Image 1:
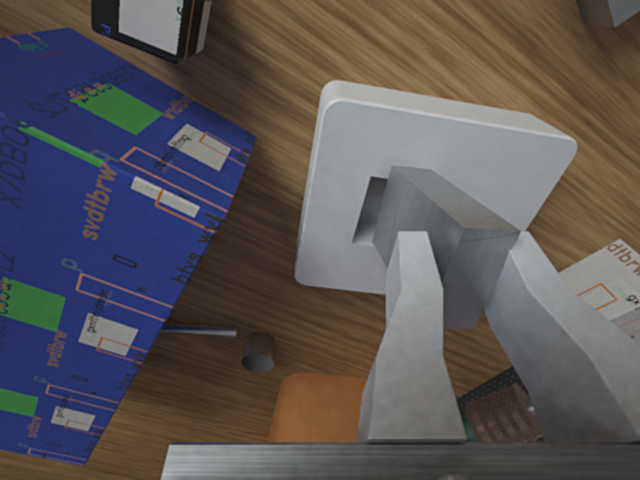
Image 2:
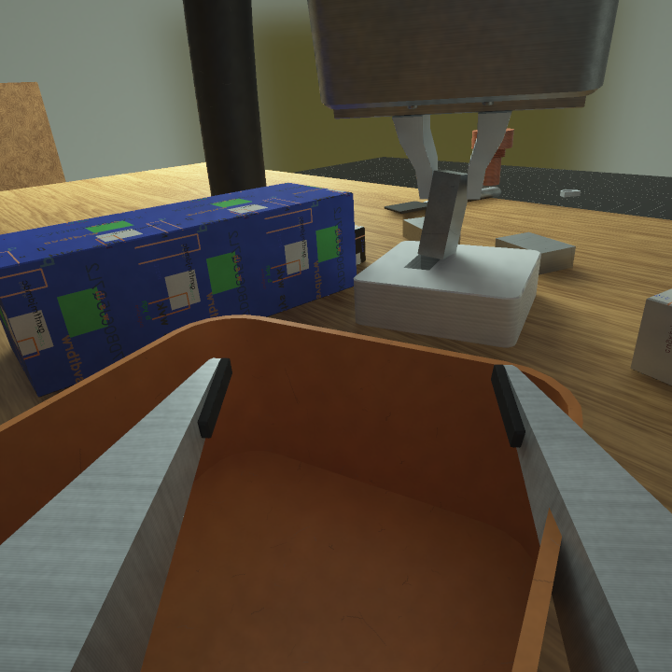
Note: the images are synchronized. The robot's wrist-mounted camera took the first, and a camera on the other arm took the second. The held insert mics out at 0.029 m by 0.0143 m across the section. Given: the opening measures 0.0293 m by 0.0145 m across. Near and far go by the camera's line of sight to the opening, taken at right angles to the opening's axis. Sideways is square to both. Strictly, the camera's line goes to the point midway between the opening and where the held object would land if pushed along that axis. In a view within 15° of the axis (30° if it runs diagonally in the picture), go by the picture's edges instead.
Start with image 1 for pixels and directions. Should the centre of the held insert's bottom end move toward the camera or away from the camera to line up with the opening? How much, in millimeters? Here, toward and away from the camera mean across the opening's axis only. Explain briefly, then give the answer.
Image 1: leading end at [400, 207], opening at [379, 214]
Image 2: leading end at [437, 253], opening at [424, 260]
Let g be the gap along the axis, d the offset away from image 1's camera, and s the offset to the right in image 1
s ≈ 7.6 mm
In image 1 it looks -0.5 mm out along the axis: 0.57 g + 0.82 d - 0.04 s = -0.5
In image 2 it looks 4.3 mm out along the axis: 0.95 g - 0.3 d + 0.07 s = 4.3
Solving: g = 3.2 mm, d = -2.5 mm
So: Away, 2.5 mm
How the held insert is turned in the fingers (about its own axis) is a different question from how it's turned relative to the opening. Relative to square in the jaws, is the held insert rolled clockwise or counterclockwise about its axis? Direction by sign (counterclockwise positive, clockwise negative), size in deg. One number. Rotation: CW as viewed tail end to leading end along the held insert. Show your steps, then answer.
Across its leading end, its midline runs from [390, 243] to [411, 167]
Square in the fingers, that would run from [395, 243] to [405, 167]
So it's rolled about 8° clockwise
So: -8
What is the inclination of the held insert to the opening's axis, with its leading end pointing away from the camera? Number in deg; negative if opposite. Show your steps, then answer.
Leading end at [400, 207]
30 mm back along its center line: [441, 253]
If it were straight, that would be at [422, 264]
The difference has a component of 4.2 px toward the camera
At about 2.65 px/mm, that's 4.2 / 2.65 = 1.6 mm
Its tail end leans asin(1.6 / 30) = 3° that way, so its leading end points away from the camera
So: 3
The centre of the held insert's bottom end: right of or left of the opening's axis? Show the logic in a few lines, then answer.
Leading end at [400, 207], opening at [379, 214]
Gap along the axis ≈ 3.2 mm
Pushed straight in, it lands at [398, 202]
Its miss has a component of 21.5 px right
Scale that way ≈ 2.83 px/mm
Offset = 21.5 / 2.83 = 7.6 mm
So: Right
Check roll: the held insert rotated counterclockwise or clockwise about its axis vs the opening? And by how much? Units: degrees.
0°
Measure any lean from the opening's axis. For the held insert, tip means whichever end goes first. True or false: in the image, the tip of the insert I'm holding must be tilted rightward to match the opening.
True
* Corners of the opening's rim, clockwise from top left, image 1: [370, 176], [411, 182], [387, 247], [351, 243]
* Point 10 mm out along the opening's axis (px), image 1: [384, 230]
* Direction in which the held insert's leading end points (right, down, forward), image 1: [-0.16, -0.48, 0.86]
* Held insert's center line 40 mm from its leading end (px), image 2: [452, 179]
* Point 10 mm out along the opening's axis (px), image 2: [425, 243]
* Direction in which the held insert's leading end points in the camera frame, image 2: [-0.13, 0.92, 0.38]
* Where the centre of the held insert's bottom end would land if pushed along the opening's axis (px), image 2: [437, 258]
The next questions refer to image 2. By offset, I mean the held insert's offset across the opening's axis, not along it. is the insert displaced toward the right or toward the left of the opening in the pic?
toward the right
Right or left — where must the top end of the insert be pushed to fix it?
It must be pushed to the left.
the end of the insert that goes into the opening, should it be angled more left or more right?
right
